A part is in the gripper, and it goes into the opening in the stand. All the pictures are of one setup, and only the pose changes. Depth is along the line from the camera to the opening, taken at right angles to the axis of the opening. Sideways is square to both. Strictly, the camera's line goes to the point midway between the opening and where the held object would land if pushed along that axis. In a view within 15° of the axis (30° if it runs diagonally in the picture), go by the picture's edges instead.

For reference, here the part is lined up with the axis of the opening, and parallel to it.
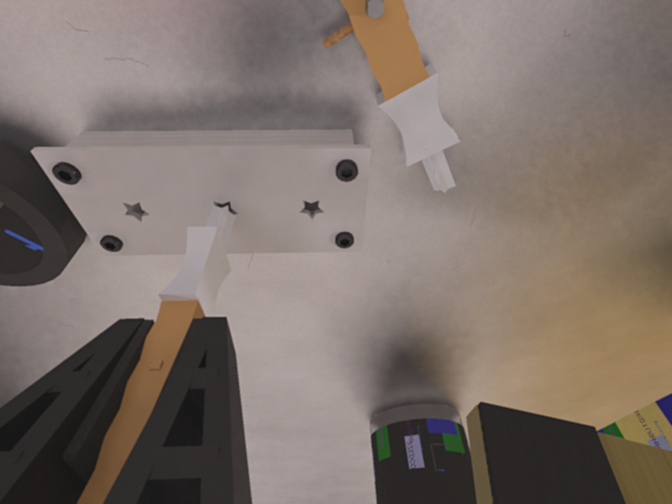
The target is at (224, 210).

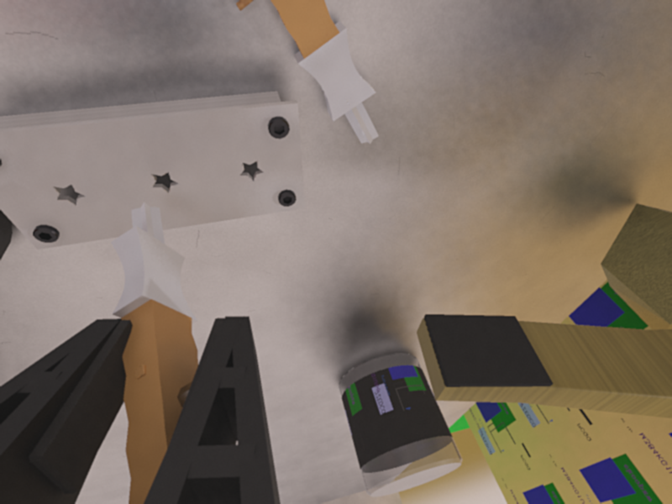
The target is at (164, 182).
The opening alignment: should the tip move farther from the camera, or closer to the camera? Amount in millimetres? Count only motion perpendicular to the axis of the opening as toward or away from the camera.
2.6 mm closer

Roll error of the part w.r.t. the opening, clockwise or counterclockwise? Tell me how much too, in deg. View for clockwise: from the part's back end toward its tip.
24 deg counterclockwise

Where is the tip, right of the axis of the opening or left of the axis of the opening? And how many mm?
2.9 mm left

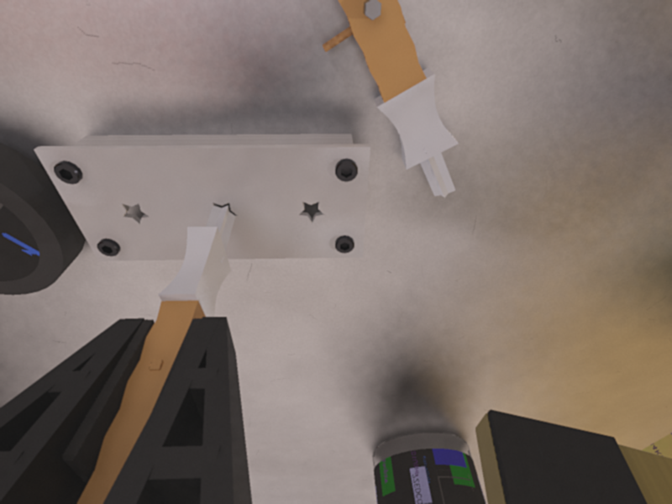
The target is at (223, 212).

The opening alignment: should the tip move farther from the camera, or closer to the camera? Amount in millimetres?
0.1 mm farther

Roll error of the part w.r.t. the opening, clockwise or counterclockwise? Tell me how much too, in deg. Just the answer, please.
0 deg

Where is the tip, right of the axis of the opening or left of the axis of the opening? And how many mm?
0.0 mm

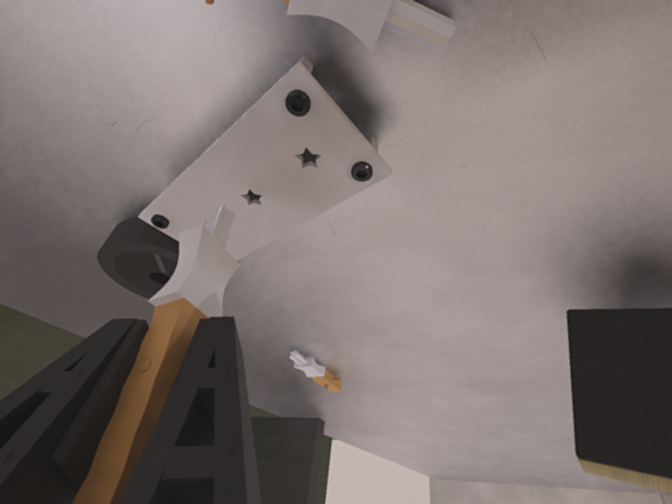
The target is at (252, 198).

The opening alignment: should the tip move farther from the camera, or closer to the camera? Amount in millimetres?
2.2 mm farther

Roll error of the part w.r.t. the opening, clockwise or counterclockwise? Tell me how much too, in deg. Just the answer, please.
18 deg clockwise

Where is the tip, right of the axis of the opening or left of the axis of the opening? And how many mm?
5.6 mm left

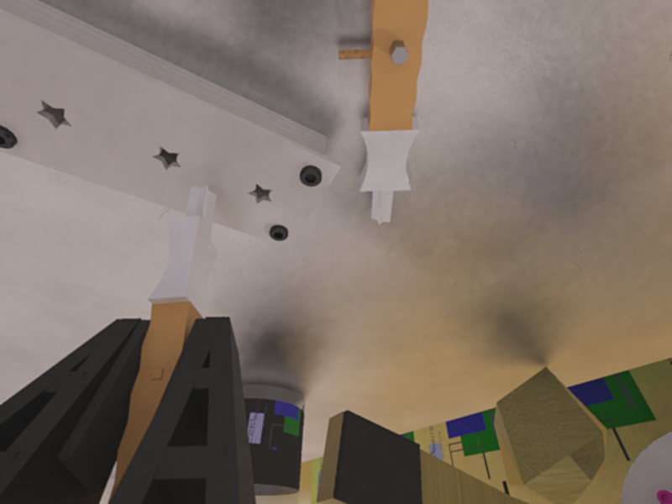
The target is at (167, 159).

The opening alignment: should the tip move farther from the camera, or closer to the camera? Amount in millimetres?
1.0 mm closer

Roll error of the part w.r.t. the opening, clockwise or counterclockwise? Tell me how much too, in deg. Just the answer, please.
27 deg counterclockwise

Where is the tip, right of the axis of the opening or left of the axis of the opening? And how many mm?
10.1 mm right

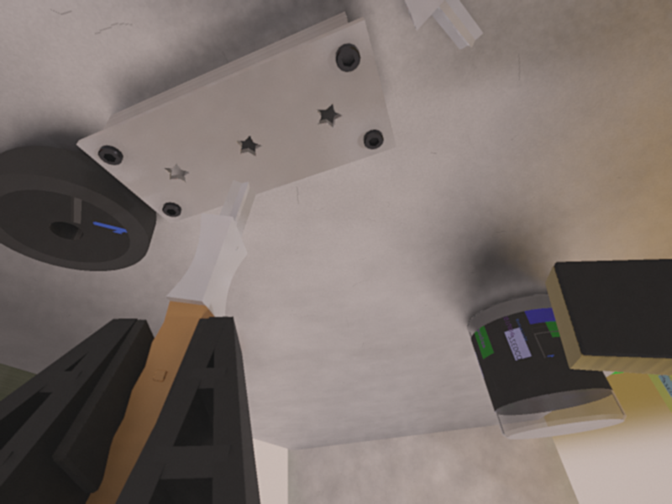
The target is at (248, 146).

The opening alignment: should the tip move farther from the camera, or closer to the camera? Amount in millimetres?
0.0 mm

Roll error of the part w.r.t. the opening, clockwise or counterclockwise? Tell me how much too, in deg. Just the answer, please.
20 deg clockwise

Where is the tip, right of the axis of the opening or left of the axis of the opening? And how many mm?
0.1 mm left

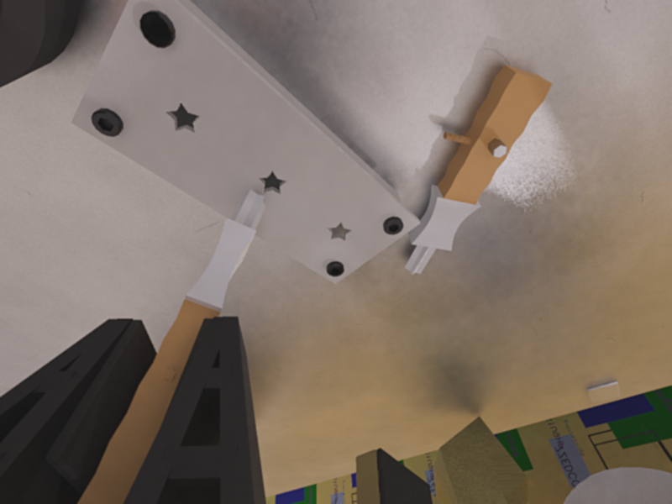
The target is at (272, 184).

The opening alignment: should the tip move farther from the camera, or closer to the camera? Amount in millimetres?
4.5 mm closer

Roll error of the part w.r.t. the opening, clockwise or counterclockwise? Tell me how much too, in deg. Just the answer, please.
18 deg counterclockwise

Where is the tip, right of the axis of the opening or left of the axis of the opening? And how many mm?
3.3 mm left

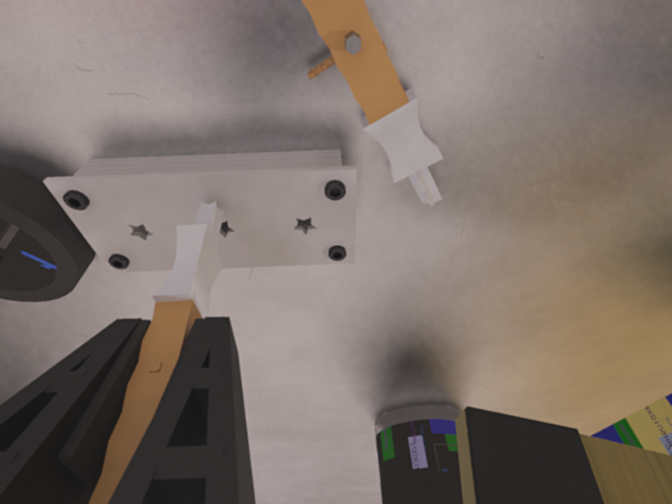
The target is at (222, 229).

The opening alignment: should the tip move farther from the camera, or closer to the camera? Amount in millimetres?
7.5 mm farther

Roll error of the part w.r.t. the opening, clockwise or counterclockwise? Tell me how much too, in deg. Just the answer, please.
2 deg clockwise

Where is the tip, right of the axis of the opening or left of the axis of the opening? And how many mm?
4.3 mm left
